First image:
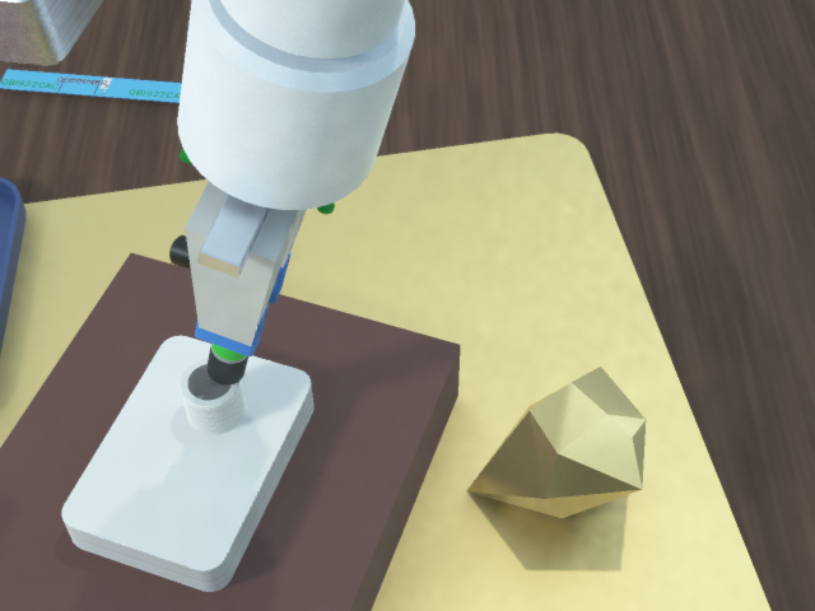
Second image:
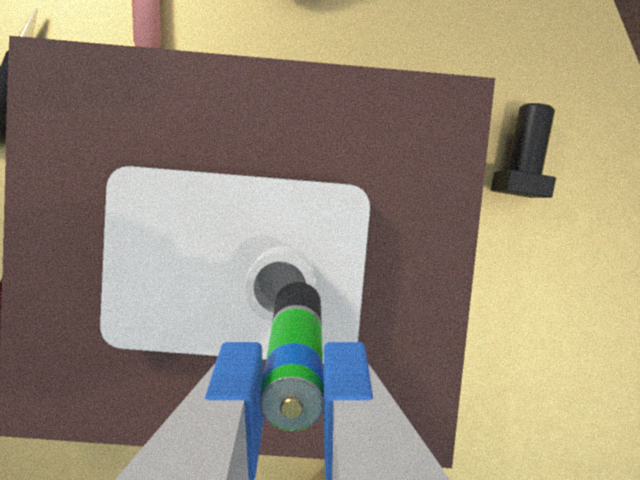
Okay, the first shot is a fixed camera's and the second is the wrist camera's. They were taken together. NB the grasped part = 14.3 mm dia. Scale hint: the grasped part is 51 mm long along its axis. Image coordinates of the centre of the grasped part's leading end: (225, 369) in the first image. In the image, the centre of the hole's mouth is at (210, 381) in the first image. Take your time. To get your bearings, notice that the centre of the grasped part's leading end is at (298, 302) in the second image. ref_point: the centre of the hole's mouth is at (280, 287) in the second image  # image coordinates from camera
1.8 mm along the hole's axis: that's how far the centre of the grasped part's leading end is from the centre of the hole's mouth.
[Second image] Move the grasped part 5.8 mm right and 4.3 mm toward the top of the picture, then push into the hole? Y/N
No. That move goes the wrong way. Tilt the grasped part's tail end 15 degrees toward the top of the picture, pivoting on its tip. Move the grasped part 5.8 mm left and 4.3 mm toward the top of the picture. Then push it straight in.
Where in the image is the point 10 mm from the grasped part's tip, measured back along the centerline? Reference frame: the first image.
(228, 355)
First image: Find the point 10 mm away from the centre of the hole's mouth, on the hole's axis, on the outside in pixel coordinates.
(206, 365)
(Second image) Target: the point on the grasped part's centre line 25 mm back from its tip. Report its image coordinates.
(295, 344)
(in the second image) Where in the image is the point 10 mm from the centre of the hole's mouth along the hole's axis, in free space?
(278, 293)
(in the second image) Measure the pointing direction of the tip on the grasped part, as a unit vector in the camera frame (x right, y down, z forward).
[0.00, -0.34, 0.94]
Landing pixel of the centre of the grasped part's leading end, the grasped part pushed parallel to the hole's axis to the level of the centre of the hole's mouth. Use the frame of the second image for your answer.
(298, 301)
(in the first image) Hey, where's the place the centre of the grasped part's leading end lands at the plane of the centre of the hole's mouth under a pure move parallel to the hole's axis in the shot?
(226, 371)
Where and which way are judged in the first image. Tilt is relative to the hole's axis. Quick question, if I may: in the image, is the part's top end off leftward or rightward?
It is off 12° rightward.
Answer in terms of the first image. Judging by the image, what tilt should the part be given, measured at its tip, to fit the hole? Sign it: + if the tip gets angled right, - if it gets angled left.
12°
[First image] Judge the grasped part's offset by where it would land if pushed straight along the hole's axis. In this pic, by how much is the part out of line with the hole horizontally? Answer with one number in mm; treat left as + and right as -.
-6.6 mm
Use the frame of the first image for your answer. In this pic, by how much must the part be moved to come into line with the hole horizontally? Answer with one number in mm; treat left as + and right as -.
+6.6 mm
